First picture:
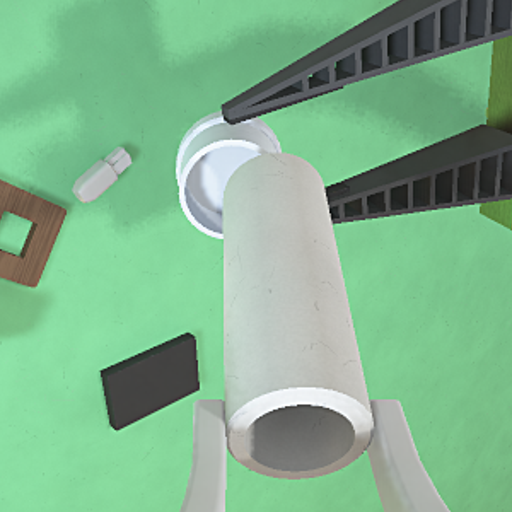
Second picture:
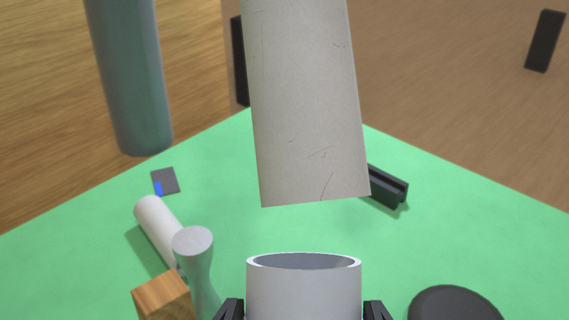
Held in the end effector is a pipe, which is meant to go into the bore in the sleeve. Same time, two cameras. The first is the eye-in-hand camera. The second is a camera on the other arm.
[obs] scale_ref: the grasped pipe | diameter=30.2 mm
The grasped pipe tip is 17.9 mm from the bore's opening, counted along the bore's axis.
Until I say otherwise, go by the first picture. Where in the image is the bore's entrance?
(231, 192)

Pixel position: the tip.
(273, 199)

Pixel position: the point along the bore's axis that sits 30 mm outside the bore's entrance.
(234, 236)

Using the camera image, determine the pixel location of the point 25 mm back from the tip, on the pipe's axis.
(279, 250)

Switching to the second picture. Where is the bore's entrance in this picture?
(303, 260)

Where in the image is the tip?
(315, 201)

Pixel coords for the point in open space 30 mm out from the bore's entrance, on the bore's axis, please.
(304, 159)

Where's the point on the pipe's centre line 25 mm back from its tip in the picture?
(305, 112)

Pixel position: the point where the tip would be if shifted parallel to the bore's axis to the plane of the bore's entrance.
(315, 267)

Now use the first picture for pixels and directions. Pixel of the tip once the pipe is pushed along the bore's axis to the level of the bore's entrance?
(269, 175)

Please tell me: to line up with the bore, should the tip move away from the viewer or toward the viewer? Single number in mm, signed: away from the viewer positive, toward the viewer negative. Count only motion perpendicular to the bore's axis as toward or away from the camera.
+3.6

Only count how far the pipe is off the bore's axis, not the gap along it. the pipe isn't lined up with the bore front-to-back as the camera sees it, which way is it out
forward, toward the camera

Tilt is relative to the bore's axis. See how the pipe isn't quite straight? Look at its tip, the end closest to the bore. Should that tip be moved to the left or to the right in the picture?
Left

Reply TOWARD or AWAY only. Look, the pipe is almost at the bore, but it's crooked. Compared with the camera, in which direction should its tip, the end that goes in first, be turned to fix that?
AWAY

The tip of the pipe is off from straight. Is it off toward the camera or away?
toward

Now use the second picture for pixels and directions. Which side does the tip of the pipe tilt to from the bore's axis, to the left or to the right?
right

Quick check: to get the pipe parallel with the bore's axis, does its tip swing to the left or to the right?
left
